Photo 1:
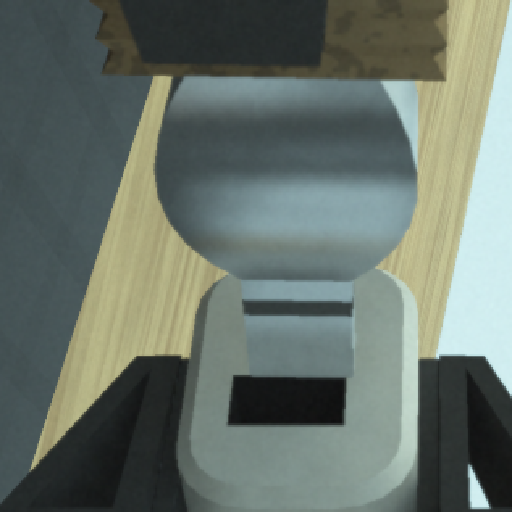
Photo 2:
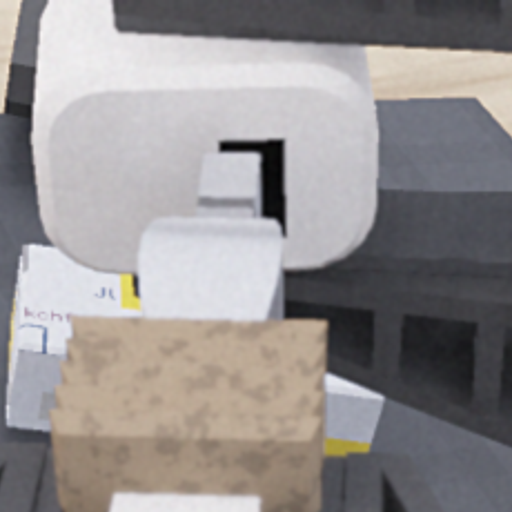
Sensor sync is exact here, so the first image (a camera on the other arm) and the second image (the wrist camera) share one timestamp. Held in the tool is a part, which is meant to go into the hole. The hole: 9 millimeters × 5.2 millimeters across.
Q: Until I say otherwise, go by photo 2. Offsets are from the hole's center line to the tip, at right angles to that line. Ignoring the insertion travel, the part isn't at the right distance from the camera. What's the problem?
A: It's too close to the camera.

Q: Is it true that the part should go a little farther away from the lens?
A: Yes

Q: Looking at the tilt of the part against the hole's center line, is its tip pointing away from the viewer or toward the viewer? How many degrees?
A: away, 1°

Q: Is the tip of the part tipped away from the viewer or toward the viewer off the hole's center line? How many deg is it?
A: away, 1°

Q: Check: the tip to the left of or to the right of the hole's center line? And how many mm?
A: left, 1 mm

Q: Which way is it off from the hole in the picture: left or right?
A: Left

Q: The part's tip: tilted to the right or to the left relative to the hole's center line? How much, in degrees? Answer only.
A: right, 5°

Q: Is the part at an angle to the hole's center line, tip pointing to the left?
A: no

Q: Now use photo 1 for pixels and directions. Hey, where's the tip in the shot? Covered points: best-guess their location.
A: (303, 360)

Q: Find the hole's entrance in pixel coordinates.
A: (287, 400)

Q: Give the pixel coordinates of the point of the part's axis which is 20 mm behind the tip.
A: (291, 139)

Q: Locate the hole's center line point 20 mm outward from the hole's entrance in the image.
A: (264, 206)

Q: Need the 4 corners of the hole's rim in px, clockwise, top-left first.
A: (232, 375), (346, 375), (344, 425), (226, 425)

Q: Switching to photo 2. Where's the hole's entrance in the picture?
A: (252, 190)

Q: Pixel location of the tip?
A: (233, 197)

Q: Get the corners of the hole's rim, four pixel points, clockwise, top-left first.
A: (217, 139), (286, 138), (286, 238), (220, 240)

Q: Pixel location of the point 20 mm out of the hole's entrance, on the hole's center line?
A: (263, 351)

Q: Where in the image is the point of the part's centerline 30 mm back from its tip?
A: (203, 451)

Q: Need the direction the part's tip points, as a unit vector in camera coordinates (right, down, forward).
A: [0.03, -0.69, 0.72]

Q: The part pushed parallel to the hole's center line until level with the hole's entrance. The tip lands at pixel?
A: (232, 175)

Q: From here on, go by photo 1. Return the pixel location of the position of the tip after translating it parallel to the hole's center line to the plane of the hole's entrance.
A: (306, 385)

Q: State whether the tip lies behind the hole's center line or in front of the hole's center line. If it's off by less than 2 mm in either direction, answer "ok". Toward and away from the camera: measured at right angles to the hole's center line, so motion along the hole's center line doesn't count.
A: ok

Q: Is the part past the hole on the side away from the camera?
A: Yes

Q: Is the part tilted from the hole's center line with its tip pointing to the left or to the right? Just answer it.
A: left

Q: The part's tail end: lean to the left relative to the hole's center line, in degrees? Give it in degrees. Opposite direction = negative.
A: -2
